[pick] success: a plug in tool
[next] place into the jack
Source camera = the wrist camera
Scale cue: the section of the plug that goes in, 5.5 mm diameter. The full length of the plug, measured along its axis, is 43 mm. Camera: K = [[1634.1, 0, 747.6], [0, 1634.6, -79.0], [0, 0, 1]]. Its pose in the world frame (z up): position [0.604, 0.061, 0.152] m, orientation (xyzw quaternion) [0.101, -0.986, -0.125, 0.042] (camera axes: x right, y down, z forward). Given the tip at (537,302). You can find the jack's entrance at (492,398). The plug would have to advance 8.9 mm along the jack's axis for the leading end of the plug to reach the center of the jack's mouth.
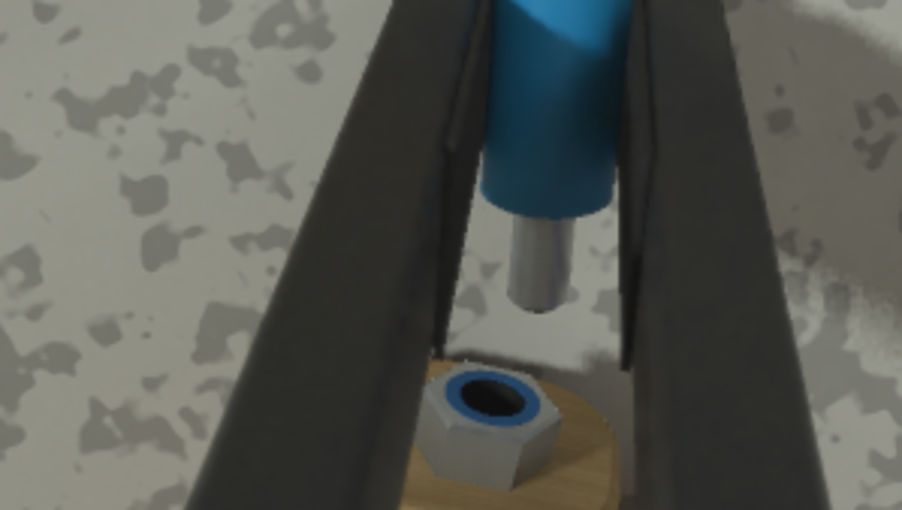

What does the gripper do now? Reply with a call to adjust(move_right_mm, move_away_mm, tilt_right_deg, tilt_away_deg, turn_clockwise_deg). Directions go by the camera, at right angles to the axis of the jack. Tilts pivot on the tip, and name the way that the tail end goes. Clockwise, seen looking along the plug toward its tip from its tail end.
adjust(-1.7, -2.3, 9, 1, 0)

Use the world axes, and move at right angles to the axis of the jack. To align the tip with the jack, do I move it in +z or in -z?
+z

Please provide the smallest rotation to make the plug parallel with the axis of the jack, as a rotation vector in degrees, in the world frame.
[0, 0, -9]

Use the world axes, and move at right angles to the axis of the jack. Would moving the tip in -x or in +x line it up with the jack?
+x

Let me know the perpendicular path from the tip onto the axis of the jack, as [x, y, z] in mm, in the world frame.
[1.8, -0.1, 2.3]

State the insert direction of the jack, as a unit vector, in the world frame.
[0.05, 1.00, 0.00]

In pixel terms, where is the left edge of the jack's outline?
(460,390)

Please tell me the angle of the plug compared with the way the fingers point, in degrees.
90°

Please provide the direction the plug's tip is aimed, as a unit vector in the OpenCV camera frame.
[-0.11, 0.96, 0.25]

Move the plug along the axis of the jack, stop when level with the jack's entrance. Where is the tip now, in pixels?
(514,388)

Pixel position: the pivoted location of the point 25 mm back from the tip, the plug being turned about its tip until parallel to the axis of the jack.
(604,47)

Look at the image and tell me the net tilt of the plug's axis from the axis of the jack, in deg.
9°
